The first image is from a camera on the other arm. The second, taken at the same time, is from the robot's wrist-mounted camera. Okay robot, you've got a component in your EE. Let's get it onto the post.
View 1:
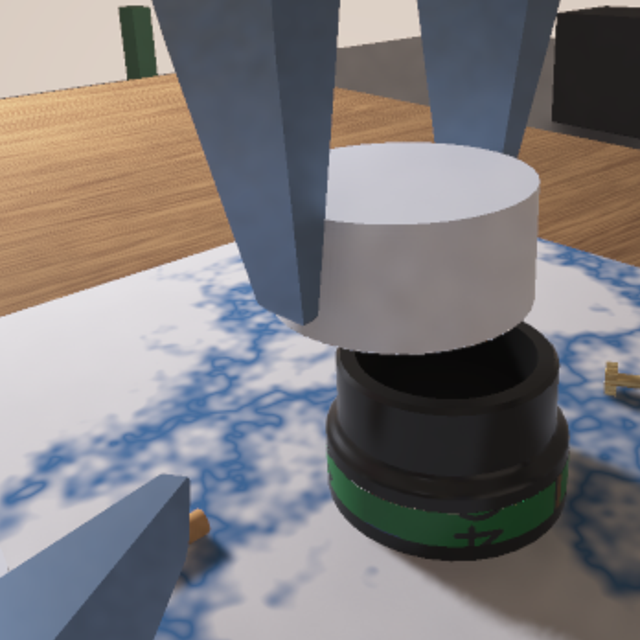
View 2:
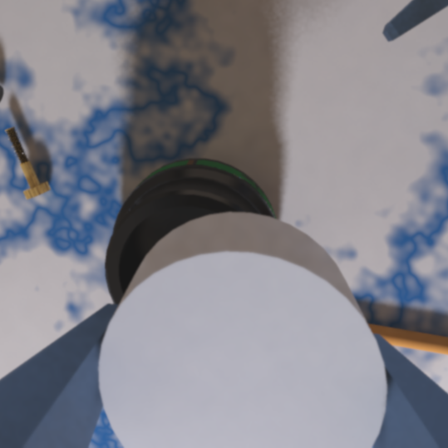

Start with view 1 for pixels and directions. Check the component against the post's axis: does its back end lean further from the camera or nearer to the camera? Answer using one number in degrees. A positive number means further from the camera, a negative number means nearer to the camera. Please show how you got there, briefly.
If it were straight, the component would be seen about 65° from end-on
It's seen about 65° from end-on
Its back end leans 65 - 65 = 0°
=> 0
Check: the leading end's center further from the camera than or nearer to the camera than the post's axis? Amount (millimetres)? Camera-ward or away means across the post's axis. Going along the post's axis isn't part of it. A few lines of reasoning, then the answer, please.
View 1: leading end at [399, 289], post at [445, 349]
View 2: leading end at [237, 319], post at [188, 275]
Let g be the gap along the axis, d the offset away from view 1's camera, and s the offset to the right in view 1
s ≈ -10.2 mm
In view 1 it looks 12.6 mm out along the axis: 0.87 g + 0.49 d + 0.01 s = 12.6
In view 2 it looks 15.2 mm across the axis (right is positive): -0.65 d - 0.76 s = 15.2
Solving: g = 21.1 mm, d = -11.5 mm
=> nearer, 11.5 mm
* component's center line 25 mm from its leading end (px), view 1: [397, 181]
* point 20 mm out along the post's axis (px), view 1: [445, 272]
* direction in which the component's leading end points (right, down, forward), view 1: [0.05, 0.94, 0.32]
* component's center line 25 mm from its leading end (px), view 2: [237, 384]
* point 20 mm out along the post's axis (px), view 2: [179, 308]
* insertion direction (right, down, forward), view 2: [0.13, -0.16, 0.98]
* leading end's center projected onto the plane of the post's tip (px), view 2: [238, 283]
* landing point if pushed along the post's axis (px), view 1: [401, 373]
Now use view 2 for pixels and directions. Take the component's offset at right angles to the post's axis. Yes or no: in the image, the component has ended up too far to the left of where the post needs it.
No
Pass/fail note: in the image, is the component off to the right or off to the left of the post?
Off to the right
